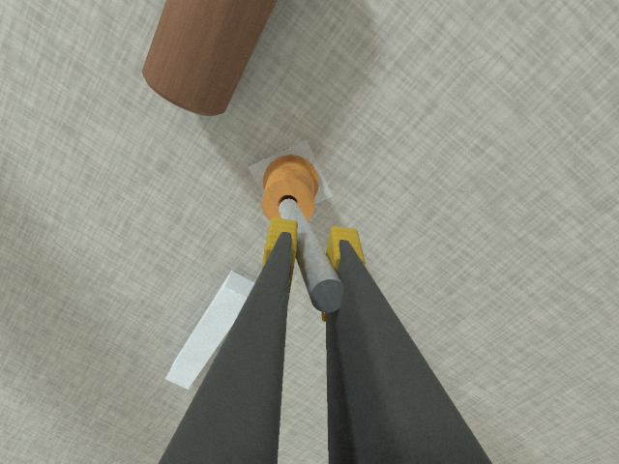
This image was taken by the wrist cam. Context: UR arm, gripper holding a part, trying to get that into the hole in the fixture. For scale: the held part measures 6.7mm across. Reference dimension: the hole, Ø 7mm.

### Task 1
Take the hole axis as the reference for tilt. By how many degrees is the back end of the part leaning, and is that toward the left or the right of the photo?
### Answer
7.8°, toward the right.
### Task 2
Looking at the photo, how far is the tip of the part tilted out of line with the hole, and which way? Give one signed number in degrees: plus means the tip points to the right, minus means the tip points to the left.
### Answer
-7.8°
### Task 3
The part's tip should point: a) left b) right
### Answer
b
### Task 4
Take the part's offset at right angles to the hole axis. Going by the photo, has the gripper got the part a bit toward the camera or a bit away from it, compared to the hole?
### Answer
A bit toward the camera, 3.9 mm.
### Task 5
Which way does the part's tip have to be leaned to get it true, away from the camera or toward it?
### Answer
Toward
